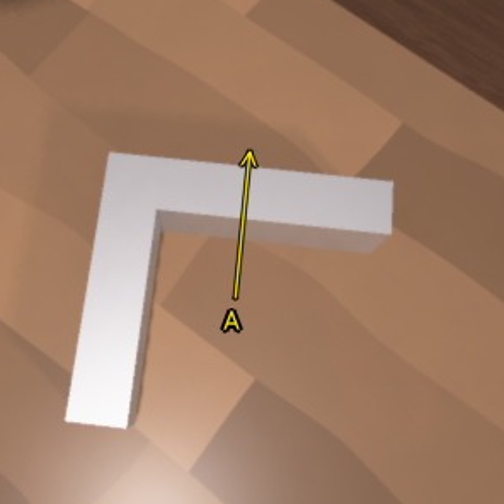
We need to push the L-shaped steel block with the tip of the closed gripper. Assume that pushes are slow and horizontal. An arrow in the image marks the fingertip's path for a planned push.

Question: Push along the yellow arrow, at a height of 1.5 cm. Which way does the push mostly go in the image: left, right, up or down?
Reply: up

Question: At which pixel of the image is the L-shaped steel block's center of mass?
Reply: (192, 250)

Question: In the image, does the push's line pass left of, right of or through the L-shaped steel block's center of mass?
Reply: Right of it

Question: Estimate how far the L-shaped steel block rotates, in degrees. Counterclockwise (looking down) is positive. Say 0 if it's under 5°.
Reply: 26
